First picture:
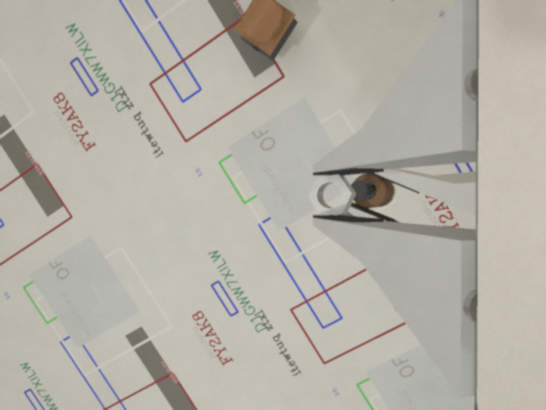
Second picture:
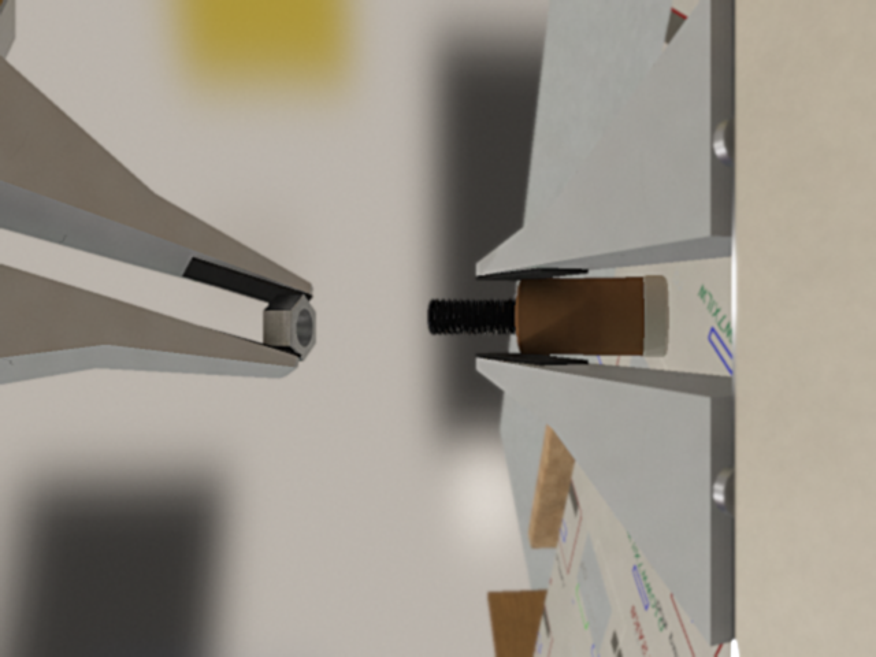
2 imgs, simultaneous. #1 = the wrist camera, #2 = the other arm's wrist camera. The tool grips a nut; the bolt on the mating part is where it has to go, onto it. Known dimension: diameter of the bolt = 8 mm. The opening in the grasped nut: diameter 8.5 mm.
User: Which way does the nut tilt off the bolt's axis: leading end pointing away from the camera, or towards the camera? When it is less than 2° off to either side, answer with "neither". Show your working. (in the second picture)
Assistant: Leading end at (304, 327)
10 mm back along its center line: (263, 327)
If it were straight, that would be at (263, 327)
The difference has a component of 0.0 px away from the camera
At about 2.2 px/mm, that's 0.0 / 2.2 = 0.0 mm
Its tail end leans asin(0.0 / 10) = 0° that way
Answer: neither
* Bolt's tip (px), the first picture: (358, 190)
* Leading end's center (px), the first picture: (335, 195)
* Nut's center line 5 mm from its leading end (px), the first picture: (330, 195)
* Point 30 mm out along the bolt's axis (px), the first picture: (338, 189)
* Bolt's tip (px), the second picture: (431, 316)
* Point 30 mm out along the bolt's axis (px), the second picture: (300, 317)
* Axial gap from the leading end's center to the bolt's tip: 29.1 mm
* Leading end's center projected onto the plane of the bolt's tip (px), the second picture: (431, 328)
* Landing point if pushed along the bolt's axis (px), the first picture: (354, 195)
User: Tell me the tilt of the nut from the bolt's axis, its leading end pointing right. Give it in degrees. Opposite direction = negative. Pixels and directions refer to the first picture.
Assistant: 0
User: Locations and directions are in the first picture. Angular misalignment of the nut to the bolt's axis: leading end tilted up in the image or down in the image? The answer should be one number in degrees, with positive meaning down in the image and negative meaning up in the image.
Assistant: 0
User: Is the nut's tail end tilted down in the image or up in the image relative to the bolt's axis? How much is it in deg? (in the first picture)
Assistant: 0°
